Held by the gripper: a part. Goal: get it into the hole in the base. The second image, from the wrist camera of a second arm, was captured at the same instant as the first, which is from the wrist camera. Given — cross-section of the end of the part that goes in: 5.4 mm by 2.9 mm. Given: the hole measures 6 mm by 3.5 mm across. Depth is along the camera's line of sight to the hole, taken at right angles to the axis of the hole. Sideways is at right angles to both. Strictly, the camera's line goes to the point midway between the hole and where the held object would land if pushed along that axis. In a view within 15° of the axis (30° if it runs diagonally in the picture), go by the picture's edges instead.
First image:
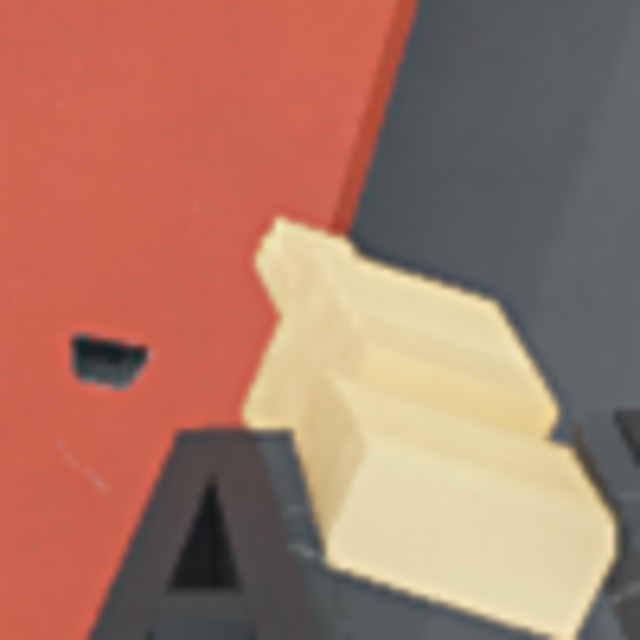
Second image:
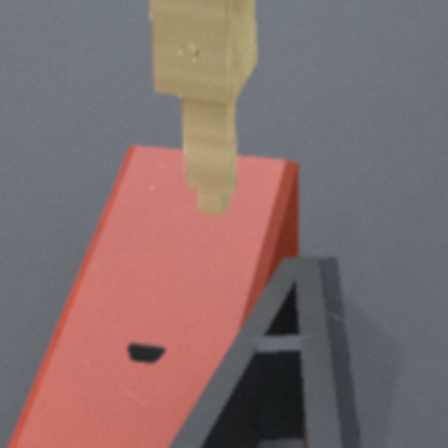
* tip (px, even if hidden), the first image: (303, 246)
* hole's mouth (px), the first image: (106, 363)
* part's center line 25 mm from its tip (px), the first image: (368, 362)
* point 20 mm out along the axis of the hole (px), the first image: (130, 465)
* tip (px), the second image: (213, 210)
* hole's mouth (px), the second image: (145, 353)
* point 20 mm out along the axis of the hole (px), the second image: (133, 262)
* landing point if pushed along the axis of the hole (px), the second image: (217, 285)
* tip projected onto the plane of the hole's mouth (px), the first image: (270, 174)
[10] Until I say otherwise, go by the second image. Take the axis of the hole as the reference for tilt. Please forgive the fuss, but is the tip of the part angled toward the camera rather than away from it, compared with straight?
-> Yes
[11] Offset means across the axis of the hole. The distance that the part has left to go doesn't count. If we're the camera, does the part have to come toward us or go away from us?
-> toward us
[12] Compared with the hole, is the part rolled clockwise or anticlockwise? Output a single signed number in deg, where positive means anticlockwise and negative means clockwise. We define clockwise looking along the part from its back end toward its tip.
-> -7
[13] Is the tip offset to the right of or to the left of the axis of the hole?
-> right
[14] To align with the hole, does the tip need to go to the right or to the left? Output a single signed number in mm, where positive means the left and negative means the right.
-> 12.7
